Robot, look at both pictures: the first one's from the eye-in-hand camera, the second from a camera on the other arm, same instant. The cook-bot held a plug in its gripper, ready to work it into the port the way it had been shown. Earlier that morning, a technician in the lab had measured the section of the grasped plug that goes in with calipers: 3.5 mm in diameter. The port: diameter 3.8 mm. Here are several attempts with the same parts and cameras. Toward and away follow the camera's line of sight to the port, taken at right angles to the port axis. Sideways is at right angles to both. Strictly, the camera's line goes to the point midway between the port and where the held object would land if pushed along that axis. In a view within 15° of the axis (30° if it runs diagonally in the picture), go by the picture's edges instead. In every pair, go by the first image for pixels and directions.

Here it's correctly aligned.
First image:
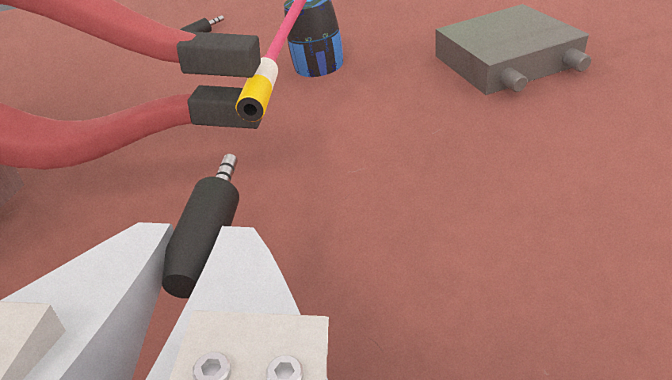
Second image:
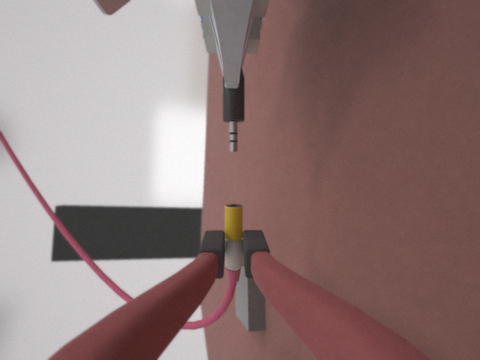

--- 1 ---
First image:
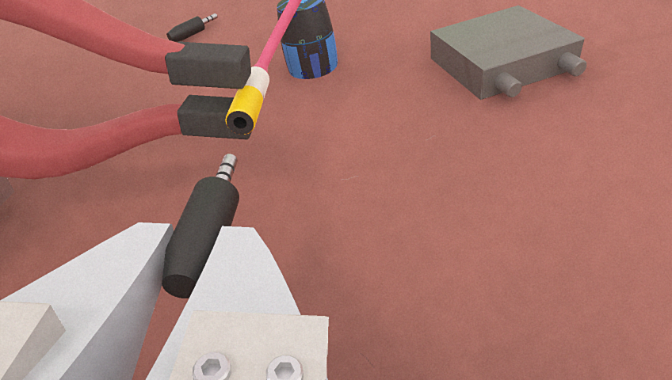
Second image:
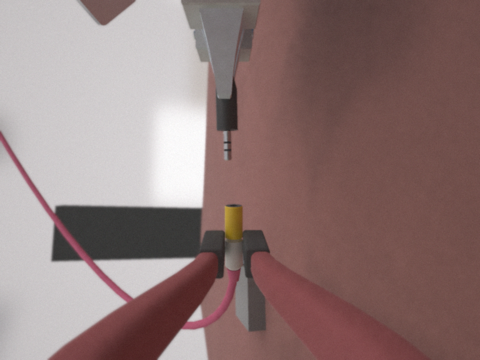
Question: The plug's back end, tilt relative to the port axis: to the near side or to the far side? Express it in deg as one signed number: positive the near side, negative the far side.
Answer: 1
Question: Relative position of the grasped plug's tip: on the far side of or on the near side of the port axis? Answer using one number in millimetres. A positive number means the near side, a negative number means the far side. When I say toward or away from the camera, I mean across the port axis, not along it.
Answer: 3
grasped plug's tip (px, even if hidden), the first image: (230, 158)

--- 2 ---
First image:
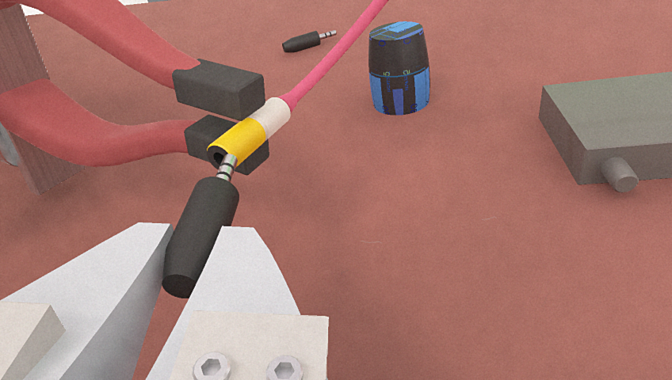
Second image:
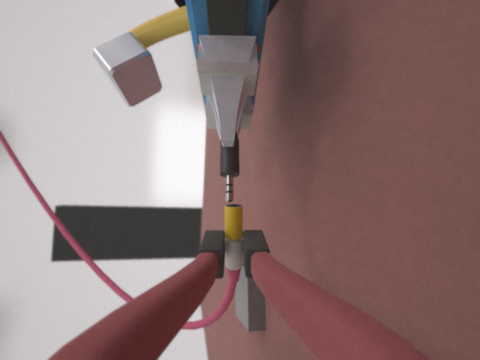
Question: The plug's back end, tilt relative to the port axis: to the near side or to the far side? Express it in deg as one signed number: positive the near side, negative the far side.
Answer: 16
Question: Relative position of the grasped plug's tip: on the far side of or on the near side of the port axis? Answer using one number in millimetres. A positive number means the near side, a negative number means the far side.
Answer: 4
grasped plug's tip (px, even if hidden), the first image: (230, 158)

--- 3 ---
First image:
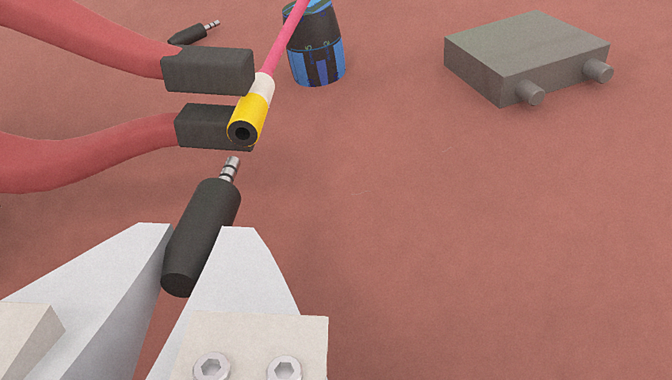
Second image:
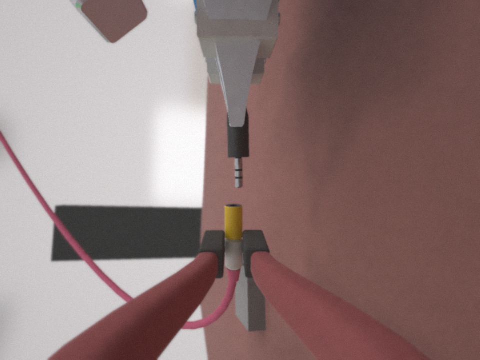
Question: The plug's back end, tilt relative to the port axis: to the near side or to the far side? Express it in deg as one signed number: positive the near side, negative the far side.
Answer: 1
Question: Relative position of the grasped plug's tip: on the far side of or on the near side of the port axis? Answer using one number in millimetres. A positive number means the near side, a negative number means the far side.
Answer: -3
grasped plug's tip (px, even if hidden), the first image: (234, 161)

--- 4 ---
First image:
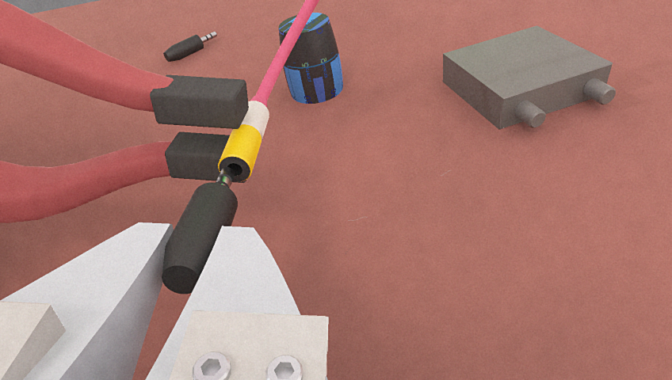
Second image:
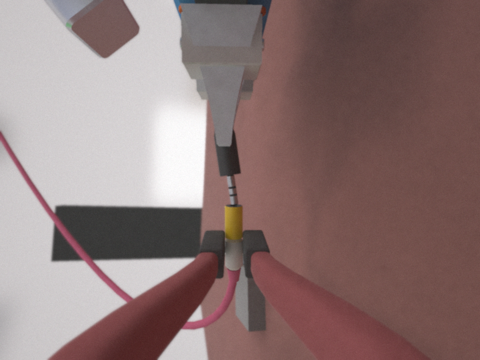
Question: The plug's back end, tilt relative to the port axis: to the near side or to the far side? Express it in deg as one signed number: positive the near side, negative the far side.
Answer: 8
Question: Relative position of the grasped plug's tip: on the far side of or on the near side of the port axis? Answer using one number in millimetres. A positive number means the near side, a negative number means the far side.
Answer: -1
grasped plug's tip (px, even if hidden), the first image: (228, 172)
